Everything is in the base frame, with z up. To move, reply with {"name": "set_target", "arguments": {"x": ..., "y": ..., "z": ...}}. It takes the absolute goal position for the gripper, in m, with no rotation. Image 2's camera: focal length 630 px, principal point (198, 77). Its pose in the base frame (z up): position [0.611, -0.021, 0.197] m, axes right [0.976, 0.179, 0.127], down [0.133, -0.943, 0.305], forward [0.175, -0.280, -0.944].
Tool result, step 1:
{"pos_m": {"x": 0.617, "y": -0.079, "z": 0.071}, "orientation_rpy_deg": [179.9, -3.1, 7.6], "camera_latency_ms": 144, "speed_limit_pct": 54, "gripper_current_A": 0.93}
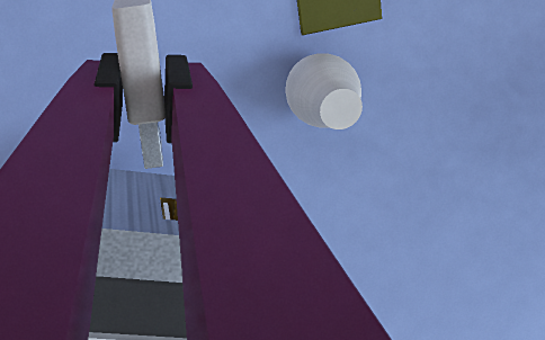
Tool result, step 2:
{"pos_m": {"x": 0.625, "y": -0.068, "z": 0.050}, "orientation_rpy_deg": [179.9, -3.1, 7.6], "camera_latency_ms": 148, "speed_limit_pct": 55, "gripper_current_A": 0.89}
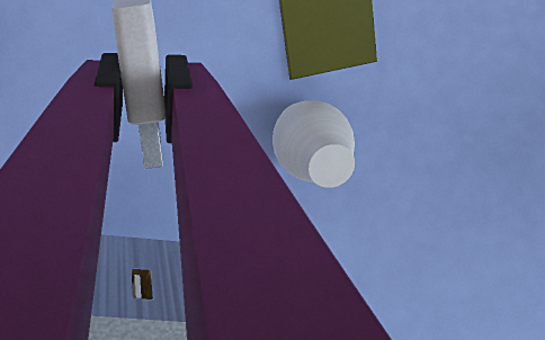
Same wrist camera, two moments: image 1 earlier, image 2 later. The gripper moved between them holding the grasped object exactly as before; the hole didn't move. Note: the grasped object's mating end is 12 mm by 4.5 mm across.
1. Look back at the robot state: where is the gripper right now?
{"x": 0.625, "y": -0.068, "z": 0.050}

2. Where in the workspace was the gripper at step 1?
{"x": 0.617, "y": -0.079, "z": 0.071}
